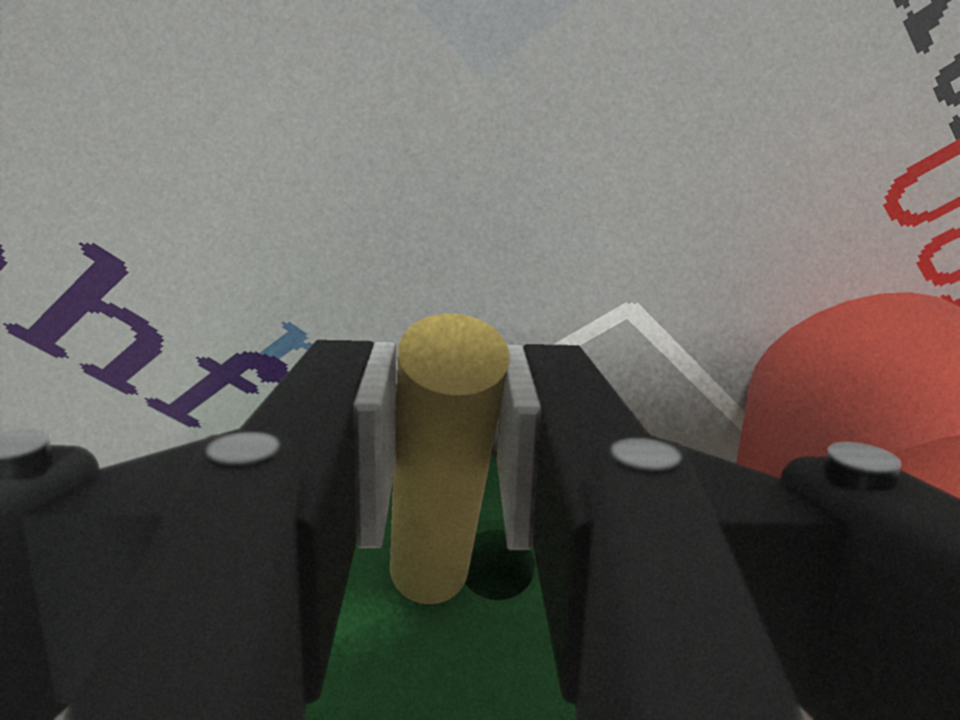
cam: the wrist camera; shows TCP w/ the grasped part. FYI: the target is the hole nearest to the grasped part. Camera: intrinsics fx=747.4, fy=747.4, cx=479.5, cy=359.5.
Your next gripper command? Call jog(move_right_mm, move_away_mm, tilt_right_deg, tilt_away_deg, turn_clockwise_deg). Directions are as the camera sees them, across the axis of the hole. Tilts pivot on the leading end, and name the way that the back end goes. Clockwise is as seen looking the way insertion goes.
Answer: jog(10.1, 2.5, -3, 0, 0)
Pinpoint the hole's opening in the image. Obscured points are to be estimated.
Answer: [497, 560]
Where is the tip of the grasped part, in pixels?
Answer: [429, 566]
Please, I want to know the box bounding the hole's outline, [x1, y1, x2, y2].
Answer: [458, 526, 535, 596]
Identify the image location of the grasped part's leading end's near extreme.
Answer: [425, 603]
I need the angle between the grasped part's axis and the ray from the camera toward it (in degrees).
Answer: 28 degrees
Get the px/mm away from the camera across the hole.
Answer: 6.0
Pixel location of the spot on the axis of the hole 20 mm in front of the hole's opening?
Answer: [506, 487]
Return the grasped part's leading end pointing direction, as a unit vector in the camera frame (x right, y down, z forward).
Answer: [-0.11, 0.68, 0.73]
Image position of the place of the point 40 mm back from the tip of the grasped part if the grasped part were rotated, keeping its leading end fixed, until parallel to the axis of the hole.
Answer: [427, 391]
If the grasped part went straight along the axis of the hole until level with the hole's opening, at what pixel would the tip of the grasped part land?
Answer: [429, 571]
